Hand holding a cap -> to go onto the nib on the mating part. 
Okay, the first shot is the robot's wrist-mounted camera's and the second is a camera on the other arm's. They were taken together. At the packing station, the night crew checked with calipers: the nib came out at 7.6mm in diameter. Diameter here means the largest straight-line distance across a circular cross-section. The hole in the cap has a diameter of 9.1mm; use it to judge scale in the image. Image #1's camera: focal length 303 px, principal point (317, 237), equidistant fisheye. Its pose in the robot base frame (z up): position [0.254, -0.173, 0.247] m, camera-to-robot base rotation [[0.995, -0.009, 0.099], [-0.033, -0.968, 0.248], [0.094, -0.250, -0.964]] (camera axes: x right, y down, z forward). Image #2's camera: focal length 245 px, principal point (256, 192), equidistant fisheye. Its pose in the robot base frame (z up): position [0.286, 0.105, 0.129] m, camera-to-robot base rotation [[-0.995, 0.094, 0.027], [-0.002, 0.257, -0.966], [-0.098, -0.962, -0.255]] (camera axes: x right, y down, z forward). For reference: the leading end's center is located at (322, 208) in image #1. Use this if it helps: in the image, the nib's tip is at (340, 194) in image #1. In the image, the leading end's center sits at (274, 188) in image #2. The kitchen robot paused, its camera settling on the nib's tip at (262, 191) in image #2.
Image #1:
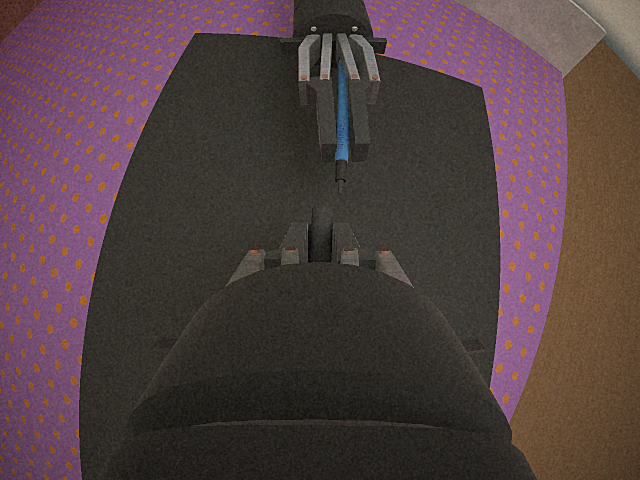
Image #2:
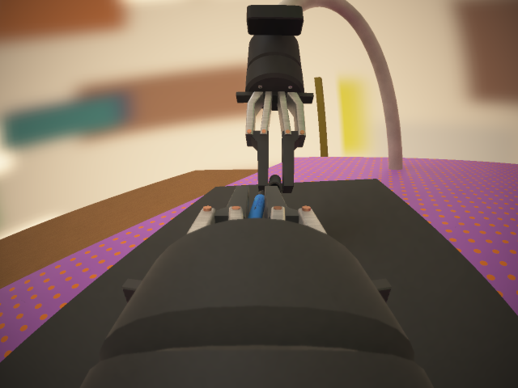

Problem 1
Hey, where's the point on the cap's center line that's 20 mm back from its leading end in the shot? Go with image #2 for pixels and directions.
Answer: (274, 184)
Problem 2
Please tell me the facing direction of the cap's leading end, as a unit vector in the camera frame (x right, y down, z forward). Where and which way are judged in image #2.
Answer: [-0.08, 0.20, -0.98]
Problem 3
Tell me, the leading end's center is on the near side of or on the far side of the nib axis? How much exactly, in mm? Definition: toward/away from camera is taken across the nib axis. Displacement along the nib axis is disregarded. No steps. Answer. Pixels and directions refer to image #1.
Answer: near side, 1 mm
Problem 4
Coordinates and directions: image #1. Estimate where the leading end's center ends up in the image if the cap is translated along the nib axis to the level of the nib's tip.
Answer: (323, 192)
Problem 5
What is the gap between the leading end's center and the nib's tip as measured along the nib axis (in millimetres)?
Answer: 10 mm
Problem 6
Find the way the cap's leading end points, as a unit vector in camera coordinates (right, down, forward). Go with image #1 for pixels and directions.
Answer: [0.05, -0.98, 0.19]
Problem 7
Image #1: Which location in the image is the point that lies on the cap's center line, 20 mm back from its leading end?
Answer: (321, 240)
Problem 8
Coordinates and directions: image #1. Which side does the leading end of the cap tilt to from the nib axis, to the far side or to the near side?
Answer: near side
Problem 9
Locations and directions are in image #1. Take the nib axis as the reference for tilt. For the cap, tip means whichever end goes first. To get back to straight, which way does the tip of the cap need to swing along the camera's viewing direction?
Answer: Away from the camera
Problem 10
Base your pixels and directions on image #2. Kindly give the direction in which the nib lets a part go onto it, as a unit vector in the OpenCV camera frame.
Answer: [-0.10, 0.27, -0.96]
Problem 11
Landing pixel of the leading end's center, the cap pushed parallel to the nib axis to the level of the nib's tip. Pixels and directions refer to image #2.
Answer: (274, 191)
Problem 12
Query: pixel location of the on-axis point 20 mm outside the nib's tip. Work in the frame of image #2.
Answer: (264, 185)
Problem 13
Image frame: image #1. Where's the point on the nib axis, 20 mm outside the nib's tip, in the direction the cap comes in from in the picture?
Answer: (338, 224)
